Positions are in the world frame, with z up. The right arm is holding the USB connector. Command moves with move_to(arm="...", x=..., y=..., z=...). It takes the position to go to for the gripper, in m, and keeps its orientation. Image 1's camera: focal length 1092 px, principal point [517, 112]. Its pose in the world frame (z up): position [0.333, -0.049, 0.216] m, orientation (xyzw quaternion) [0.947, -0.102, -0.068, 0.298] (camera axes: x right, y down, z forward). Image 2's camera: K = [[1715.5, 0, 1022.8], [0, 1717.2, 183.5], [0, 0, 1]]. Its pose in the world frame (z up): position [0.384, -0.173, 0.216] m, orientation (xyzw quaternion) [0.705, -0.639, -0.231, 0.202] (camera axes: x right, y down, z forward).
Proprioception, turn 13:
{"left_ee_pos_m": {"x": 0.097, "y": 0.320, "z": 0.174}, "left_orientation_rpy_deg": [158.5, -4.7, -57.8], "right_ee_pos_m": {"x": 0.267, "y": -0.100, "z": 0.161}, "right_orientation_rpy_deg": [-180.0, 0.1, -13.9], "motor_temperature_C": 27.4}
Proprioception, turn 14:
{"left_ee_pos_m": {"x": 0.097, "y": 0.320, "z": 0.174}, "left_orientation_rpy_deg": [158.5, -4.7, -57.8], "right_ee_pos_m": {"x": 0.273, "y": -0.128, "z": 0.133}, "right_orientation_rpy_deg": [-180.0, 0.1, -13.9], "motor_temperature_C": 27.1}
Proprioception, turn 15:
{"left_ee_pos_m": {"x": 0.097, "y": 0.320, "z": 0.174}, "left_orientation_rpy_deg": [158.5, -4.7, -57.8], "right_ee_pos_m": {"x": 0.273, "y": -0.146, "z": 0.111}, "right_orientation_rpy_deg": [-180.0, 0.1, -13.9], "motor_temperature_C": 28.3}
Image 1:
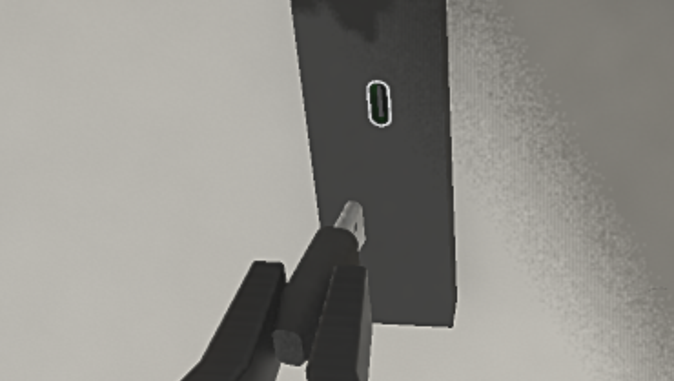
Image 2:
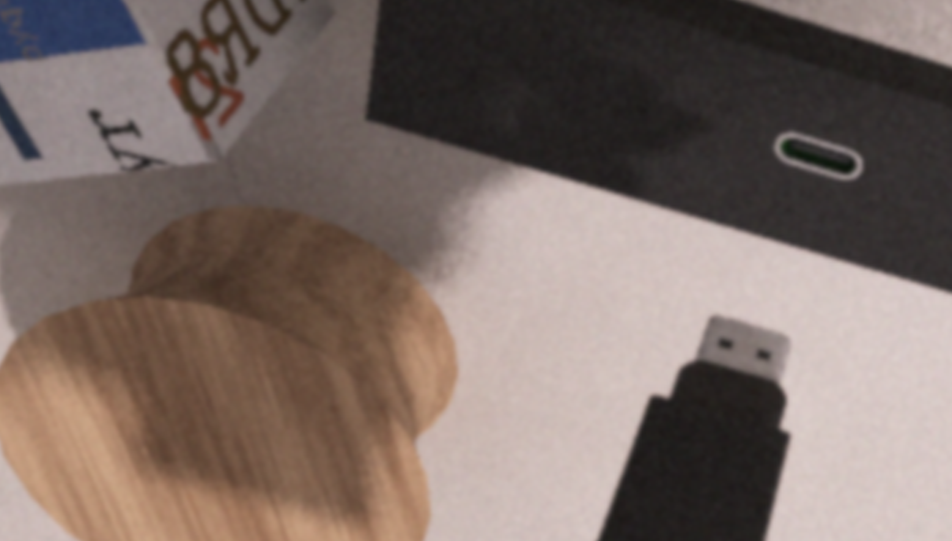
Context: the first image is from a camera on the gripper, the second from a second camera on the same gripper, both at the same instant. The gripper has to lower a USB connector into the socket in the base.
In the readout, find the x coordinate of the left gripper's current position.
0.097 m
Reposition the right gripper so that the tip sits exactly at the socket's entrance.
move_to(arm="right", x=0.270, y=-0.147, z=0.078)
